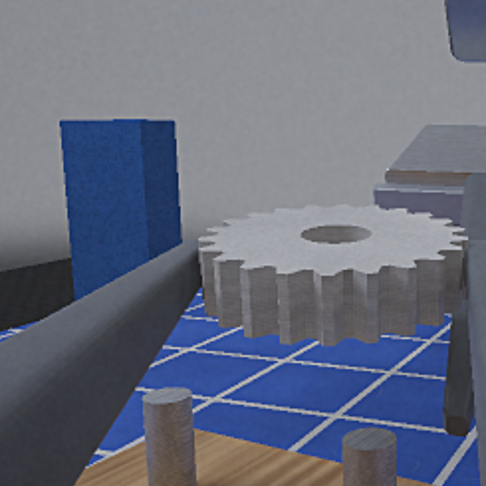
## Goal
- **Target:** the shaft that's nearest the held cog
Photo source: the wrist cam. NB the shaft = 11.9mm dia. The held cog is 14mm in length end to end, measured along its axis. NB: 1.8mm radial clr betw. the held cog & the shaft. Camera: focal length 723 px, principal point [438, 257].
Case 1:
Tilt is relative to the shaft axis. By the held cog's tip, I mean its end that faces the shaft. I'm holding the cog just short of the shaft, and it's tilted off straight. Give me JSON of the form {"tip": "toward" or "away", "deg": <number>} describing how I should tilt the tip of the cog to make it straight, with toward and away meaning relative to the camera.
{"tip": "toward", "deg": 8}

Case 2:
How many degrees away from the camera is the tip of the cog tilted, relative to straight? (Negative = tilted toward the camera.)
8°

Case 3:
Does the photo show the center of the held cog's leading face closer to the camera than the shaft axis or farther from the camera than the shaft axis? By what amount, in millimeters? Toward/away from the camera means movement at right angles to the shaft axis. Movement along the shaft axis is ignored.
8 mm farther

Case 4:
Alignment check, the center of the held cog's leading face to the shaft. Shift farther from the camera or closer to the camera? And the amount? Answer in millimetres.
8 mm closer

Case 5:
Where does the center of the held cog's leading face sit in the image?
[337, 293]

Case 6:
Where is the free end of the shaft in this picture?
[369, 438]

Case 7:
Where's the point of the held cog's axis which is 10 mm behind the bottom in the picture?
[336, 250]

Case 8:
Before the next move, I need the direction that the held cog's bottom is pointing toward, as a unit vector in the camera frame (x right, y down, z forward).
[-0.02, 0.96, 0.29]

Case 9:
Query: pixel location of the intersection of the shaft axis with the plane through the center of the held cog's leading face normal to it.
[367, 301]
